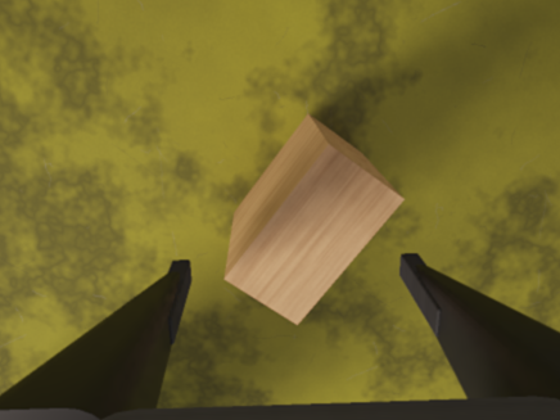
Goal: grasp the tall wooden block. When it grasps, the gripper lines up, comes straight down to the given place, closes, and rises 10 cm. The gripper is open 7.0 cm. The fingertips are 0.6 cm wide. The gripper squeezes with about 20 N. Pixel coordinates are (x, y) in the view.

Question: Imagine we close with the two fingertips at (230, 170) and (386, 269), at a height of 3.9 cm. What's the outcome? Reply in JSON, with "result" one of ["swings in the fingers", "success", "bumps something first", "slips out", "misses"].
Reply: {"result": "success"}
